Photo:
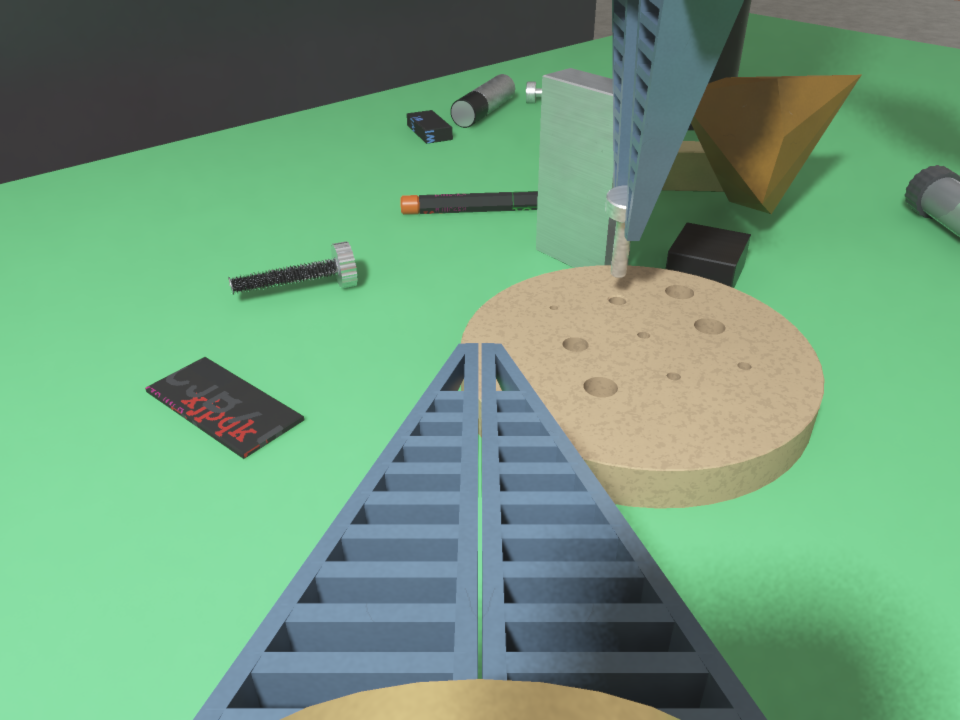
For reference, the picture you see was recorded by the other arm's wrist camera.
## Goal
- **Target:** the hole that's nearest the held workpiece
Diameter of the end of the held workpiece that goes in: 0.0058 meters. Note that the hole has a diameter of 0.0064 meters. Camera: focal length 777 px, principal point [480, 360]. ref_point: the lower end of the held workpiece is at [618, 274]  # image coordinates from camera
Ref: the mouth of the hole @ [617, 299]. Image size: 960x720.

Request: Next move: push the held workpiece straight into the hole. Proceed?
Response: No. Tilt the held workpiece's top 9° away from the viewer, pivoting on its bottom. Shift the held workpiece 0.9 mm to the right. Then guide it straight in.

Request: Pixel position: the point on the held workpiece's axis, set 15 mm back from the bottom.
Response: [622, 241]

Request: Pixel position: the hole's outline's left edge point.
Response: [609, 298]

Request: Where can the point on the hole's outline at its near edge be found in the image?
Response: [617, 304]

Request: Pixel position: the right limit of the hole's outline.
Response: [626, 300]

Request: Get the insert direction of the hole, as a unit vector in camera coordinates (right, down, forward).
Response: [0.01, 0.82, 0.57]

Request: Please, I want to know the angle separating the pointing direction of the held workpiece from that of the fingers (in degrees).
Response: 10

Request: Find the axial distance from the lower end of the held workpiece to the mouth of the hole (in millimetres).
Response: 10.6

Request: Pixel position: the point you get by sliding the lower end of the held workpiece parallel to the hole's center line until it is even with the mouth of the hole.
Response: [615, 299]
